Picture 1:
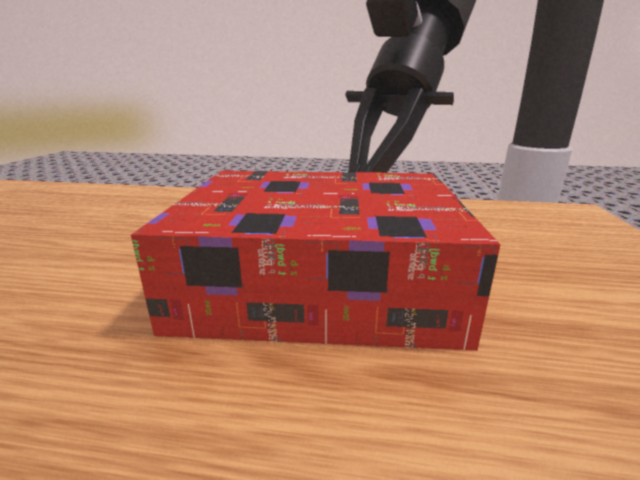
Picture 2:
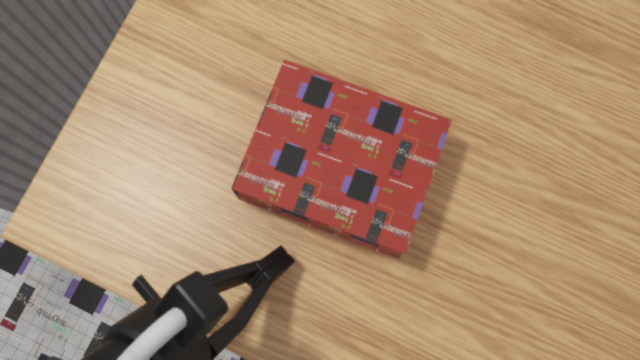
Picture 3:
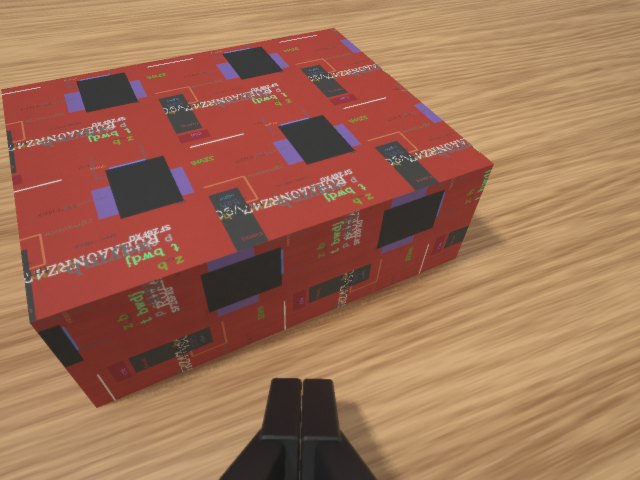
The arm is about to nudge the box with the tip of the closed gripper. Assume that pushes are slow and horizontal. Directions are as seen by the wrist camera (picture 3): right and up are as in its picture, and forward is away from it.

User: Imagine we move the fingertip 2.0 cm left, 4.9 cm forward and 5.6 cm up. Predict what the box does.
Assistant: It slides along with almost no turn.

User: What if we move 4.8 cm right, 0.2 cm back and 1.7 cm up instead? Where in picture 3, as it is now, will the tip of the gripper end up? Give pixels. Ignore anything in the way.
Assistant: (457, 365)
